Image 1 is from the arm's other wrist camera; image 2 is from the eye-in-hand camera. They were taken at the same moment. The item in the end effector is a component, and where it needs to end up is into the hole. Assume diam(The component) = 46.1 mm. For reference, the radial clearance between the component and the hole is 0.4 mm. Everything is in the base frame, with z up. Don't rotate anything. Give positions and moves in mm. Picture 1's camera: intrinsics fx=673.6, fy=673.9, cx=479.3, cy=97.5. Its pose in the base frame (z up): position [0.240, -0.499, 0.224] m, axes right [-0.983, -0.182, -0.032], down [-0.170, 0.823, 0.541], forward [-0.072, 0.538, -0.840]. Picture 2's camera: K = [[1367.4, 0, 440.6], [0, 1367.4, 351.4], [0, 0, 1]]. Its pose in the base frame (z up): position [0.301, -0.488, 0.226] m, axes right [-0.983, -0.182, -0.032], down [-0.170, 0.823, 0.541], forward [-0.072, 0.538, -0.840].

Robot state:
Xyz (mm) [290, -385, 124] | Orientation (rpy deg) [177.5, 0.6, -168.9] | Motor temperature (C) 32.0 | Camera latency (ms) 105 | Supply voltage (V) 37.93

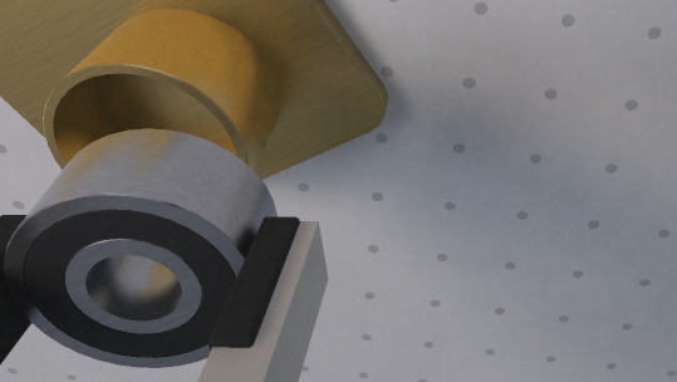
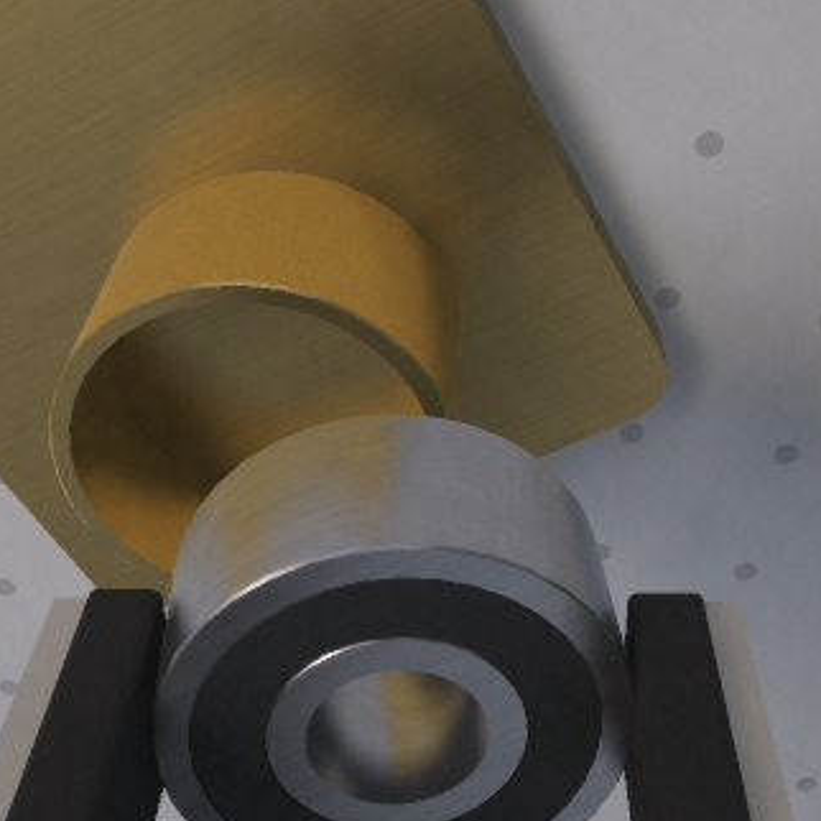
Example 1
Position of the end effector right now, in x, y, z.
[290, -385, 124]

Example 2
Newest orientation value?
[177.5, 0.6, -168.9]

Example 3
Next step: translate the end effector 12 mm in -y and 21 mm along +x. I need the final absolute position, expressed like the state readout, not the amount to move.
[311, -397, 124]

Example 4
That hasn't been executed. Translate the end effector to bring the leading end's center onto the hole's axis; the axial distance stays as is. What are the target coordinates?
[308, -377, 124]
